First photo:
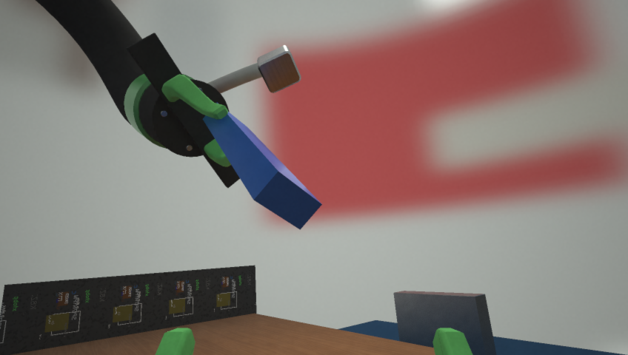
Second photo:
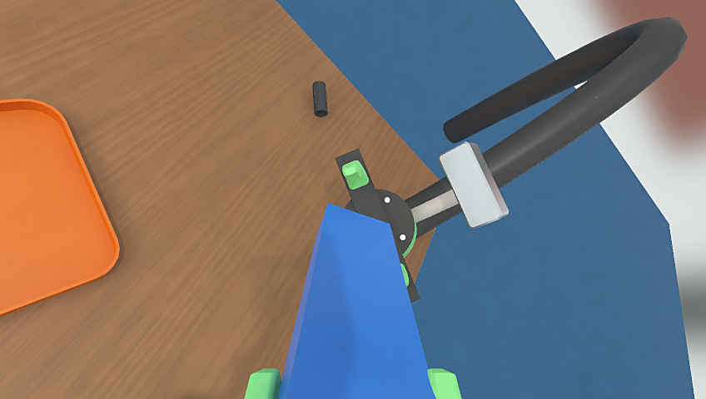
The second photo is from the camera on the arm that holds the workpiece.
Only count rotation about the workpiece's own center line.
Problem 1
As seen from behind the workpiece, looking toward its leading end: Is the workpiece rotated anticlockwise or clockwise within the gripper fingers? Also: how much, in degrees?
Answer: clockwise, 19.6°
